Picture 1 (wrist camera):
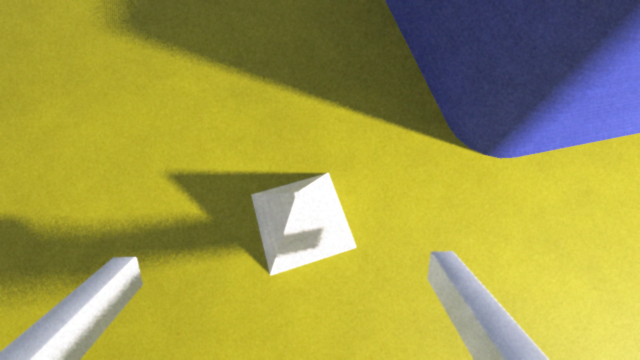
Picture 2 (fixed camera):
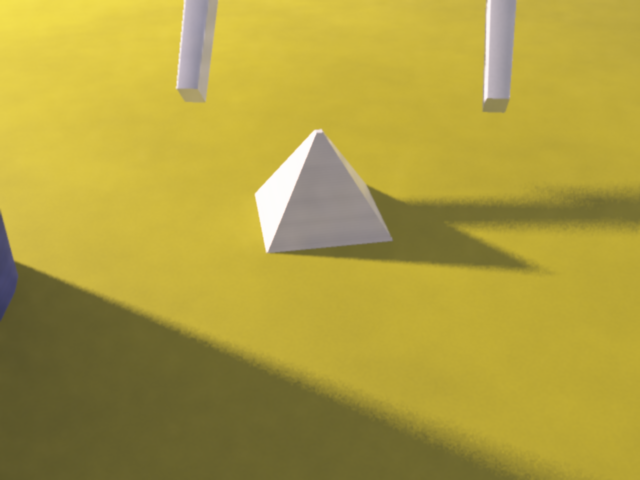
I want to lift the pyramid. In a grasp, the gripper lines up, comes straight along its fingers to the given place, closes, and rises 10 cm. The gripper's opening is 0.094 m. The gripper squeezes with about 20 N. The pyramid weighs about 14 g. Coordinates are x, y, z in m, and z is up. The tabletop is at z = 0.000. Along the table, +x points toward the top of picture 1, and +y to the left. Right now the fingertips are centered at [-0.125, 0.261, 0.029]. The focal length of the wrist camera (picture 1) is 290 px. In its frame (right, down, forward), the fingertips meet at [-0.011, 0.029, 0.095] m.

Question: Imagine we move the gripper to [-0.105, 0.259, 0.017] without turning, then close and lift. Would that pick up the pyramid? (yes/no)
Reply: no

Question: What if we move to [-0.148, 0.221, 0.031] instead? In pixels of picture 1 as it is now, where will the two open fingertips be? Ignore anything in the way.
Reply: [255, 352] and [578, 344]

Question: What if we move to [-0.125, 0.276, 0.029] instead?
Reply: [94, 271] and [384, 265]
